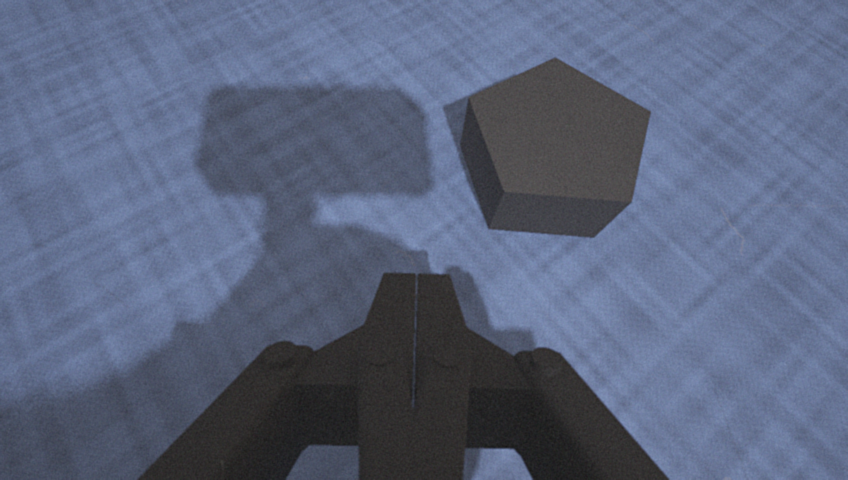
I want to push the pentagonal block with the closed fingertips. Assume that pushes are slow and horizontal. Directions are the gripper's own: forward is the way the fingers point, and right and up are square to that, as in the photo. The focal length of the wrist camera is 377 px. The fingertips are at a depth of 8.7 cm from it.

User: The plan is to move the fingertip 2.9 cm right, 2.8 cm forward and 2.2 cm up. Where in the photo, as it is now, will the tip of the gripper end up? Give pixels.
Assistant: (526, 173)

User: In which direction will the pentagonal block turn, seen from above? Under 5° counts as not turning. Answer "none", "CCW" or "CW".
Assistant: none

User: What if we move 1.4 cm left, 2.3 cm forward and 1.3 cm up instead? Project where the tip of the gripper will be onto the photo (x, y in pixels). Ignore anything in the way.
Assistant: (365, 205)
